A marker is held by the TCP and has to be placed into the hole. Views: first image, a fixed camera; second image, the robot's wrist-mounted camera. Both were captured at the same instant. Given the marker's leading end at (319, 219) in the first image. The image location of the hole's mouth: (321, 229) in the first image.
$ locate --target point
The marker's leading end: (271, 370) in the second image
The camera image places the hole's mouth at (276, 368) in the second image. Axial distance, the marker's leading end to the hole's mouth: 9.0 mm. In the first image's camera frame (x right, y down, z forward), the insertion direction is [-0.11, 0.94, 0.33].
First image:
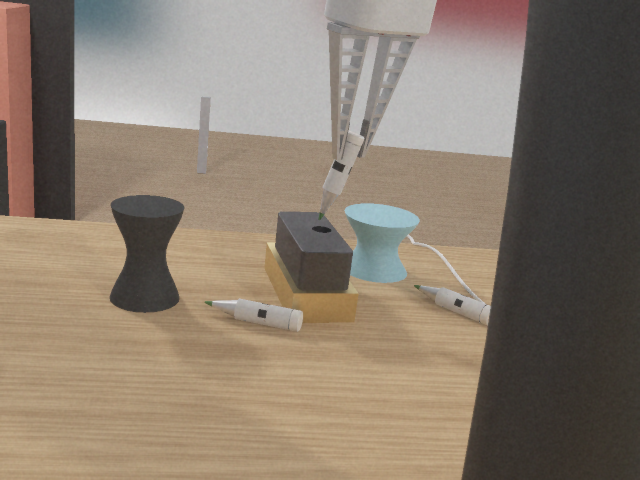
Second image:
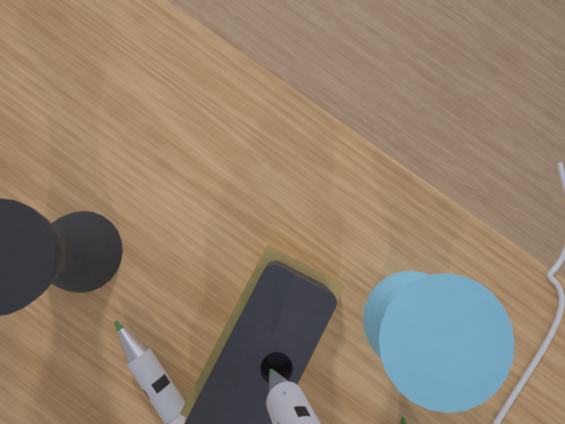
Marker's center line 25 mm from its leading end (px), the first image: (329, 195)
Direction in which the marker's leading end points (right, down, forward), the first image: [-0.38, 0.89, 0.25]
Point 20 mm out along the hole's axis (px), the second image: (275, 381)
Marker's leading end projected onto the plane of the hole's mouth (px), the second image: (271, 365)
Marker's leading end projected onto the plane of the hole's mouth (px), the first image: (318, 229)
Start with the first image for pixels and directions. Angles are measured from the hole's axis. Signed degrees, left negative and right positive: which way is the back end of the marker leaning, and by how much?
+16°
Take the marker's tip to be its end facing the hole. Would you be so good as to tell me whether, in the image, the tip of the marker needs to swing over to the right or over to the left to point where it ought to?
It needs to swing 16° over to the right.
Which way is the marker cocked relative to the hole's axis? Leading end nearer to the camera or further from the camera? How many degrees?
4 deg nearer
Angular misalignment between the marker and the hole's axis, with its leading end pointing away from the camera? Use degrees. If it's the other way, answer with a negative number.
-4
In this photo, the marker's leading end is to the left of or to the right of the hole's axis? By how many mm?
3 mm left
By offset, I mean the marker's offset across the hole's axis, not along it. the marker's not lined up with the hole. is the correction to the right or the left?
to the right
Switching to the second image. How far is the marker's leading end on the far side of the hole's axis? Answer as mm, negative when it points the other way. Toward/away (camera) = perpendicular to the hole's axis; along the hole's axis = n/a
-2
